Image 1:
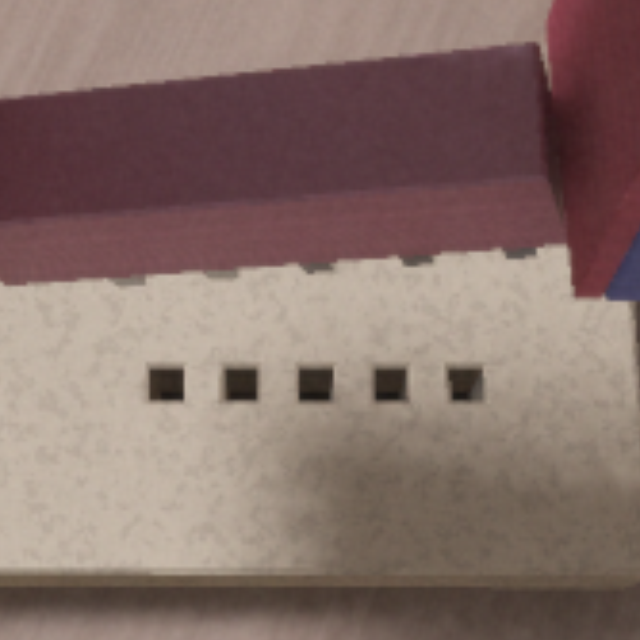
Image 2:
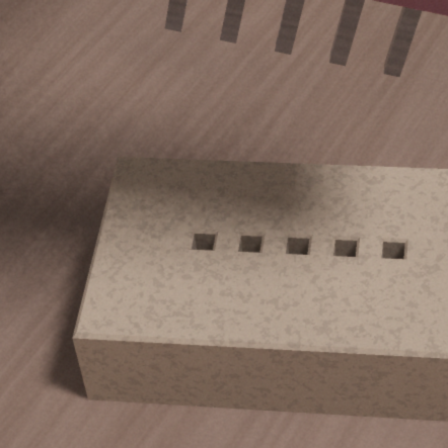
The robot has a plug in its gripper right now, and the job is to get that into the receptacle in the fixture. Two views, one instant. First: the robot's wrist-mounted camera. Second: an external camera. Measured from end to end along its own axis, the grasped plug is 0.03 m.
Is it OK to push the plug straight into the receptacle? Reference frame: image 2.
Not yet. Tilt the plug's back end 13° left, pivoting on its leading end. Move the plug 1 mm farther from the camera. Then guide it straight in.
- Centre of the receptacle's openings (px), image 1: (316, 383)
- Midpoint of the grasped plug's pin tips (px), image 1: (320, 258)
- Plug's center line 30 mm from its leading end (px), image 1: (215, 139)
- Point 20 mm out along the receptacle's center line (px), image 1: (317, 341)
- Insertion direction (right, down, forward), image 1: [0.03, 0.35, 0.94]
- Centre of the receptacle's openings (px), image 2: (297, 244)
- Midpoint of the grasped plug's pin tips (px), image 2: (283, 47)
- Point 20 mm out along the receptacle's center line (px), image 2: (292, 159)
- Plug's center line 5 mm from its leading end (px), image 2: (290, 21)
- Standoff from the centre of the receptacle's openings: 44 mm
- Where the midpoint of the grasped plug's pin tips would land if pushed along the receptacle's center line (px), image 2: (296, 250)
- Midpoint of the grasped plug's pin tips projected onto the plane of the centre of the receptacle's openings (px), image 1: (316, 369)
